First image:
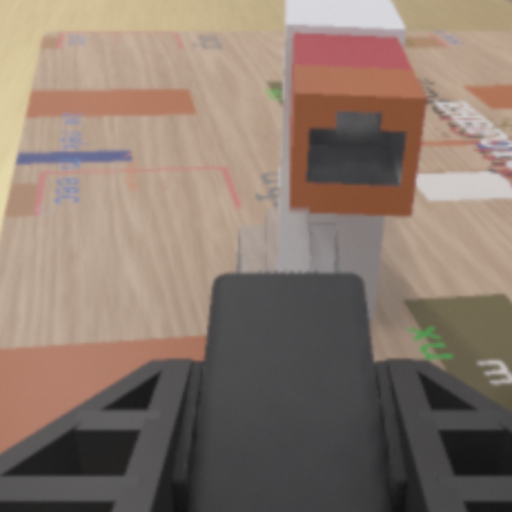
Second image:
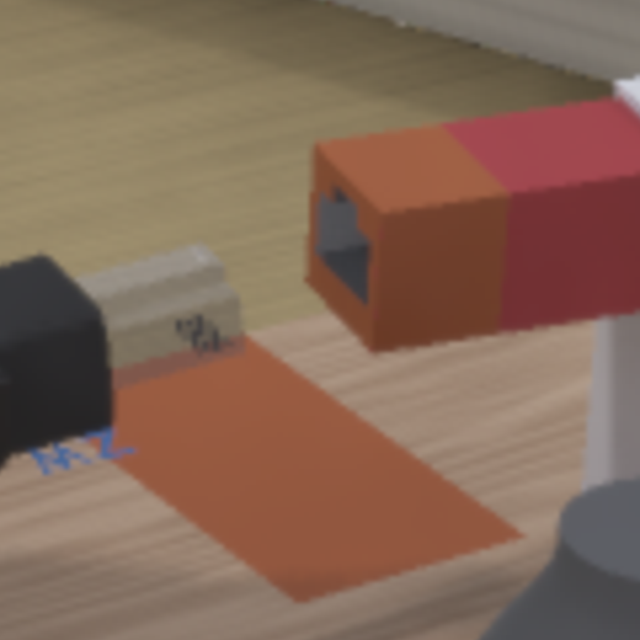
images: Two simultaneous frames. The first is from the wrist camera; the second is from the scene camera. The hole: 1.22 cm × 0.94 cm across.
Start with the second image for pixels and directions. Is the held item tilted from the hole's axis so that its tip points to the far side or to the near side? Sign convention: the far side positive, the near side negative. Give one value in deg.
-3

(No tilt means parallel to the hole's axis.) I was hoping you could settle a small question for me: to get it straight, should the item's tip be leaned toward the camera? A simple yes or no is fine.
No

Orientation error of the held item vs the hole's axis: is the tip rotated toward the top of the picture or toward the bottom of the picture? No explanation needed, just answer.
Up

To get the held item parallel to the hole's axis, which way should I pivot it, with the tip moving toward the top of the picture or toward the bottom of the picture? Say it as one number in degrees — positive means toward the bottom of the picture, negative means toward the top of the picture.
7

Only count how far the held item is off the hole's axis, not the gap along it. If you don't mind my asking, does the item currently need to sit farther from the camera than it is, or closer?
closer

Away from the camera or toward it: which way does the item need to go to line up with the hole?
toward
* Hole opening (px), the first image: (355, 157)
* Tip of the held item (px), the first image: (287, 246)
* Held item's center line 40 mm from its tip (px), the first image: (289, 499)
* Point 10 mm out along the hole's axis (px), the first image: (361, 187)
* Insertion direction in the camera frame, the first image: [0.00, -0.54, 0.84]
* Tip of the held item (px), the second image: (220, 299)
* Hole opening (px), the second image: (342, 248)
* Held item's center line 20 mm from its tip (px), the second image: (35, 352)
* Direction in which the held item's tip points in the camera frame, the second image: [0.95, -0.26, 0.18]
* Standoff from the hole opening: 9.1 mm
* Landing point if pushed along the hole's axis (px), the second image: (304, 286)
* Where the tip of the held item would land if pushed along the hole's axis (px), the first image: (287, 216)

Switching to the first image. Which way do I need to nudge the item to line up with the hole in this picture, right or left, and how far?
Right, 9.4 mm

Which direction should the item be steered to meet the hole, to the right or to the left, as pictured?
It should be steered to the right.
